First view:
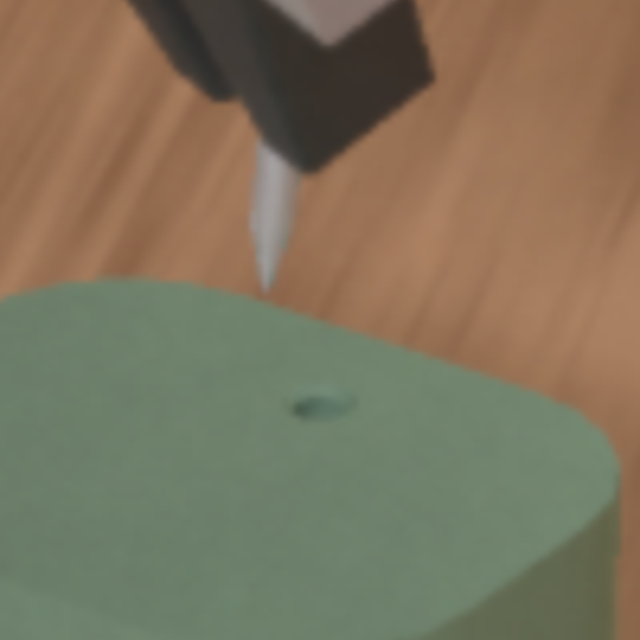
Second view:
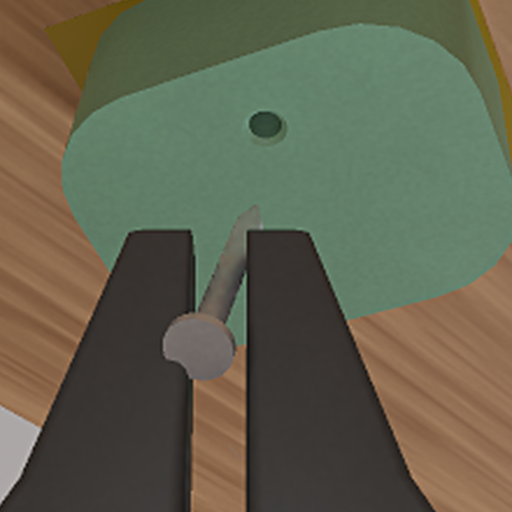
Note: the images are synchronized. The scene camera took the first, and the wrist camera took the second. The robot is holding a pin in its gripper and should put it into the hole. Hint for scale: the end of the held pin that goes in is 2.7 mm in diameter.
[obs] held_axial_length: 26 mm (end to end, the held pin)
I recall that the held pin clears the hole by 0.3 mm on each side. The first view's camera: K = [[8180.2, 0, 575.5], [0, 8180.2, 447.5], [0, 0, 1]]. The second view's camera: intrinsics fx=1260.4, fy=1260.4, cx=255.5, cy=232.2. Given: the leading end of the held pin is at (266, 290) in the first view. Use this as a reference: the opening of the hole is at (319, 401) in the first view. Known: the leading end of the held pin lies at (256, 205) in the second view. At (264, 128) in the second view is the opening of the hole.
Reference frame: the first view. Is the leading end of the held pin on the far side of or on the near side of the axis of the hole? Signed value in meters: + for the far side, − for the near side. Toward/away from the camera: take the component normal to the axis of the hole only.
-0.0016

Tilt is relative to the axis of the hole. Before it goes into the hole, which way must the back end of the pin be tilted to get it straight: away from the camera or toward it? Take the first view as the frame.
The back end must be tilted 12° toward the camera.

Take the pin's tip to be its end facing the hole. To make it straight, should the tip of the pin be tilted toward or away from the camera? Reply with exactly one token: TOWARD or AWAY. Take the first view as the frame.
AWAY

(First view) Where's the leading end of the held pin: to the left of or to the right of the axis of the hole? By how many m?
Left, 0.0032 m

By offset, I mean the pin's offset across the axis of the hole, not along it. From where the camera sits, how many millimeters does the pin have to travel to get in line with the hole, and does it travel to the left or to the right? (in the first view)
3.2 mm, to the right

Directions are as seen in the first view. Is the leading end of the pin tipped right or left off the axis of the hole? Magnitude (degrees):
Left, 6°

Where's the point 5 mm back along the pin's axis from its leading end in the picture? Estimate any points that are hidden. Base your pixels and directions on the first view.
(274, 210)

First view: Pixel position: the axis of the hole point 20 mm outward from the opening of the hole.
(319, 106)

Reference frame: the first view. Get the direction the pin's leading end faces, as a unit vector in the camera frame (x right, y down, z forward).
[-0.11, 0.96, 0.27]

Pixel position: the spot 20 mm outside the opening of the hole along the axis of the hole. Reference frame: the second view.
(253, 254)

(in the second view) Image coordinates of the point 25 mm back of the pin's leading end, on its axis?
(201, 341)

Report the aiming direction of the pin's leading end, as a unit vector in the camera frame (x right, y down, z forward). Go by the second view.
[0.19, -0.47, 0.86]

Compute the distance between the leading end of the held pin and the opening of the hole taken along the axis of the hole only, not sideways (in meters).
0.0084 m

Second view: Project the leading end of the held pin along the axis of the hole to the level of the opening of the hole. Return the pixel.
(261, 155)

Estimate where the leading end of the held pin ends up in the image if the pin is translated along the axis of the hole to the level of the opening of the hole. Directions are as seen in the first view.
(266, 413)

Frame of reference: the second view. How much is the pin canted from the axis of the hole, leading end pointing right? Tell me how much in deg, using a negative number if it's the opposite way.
+8
